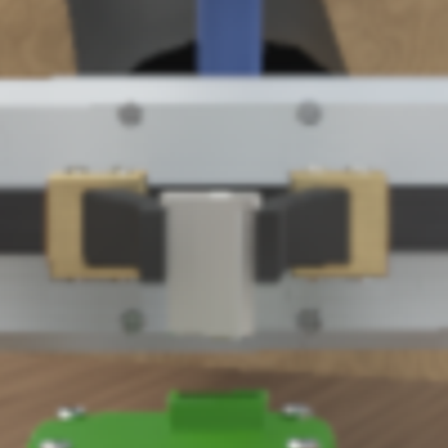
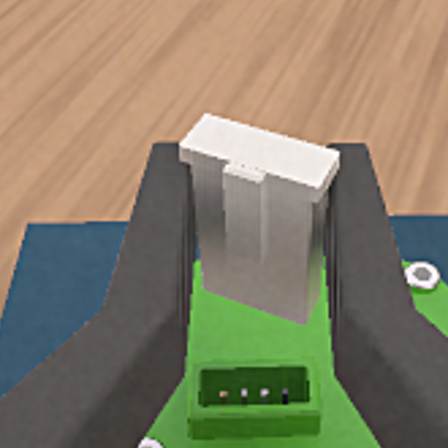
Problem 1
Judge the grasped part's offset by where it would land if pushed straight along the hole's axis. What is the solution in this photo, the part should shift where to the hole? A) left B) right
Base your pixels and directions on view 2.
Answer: A
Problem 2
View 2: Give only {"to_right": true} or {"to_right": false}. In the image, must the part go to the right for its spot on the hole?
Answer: {"to_right": false}
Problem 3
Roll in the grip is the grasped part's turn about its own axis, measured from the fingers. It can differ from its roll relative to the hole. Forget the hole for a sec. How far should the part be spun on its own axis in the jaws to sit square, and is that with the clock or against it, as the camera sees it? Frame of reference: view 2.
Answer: 25 degrees against the clock
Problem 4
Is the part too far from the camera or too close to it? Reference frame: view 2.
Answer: Too far from the camera, by 5.6 mm.
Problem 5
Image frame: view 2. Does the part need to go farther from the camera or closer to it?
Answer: Closer to the camera, by 5.6 mm.
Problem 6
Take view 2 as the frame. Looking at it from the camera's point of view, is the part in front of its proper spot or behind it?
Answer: behind
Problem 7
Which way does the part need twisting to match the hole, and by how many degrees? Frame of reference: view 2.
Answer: Counterclockwise, 26°
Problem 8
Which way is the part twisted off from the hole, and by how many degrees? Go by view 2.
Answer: Clockwise, 26°
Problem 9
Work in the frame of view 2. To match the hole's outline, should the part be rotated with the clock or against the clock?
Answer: against
